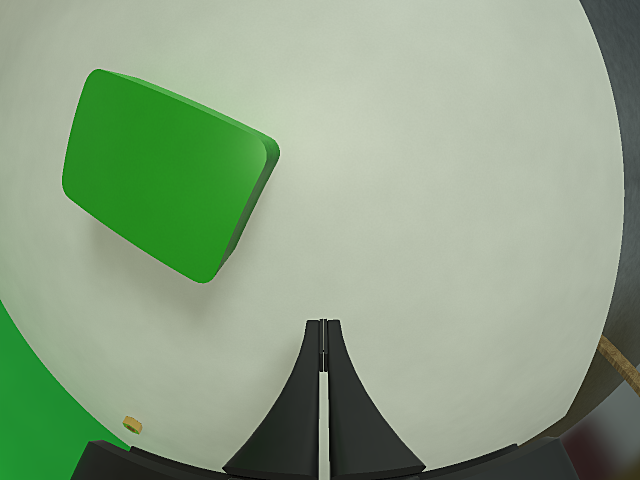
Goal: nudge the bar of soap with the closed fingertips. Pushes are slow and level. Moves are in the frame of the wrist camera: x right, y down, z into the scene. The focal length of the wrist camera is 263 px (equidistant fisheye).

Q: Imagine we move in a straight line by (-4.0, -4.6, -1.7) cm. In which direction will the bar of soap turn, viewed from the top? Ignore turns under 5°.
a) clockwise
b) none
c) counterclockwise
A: b

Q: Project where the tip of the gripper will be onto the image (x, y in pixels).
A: (213, 215)
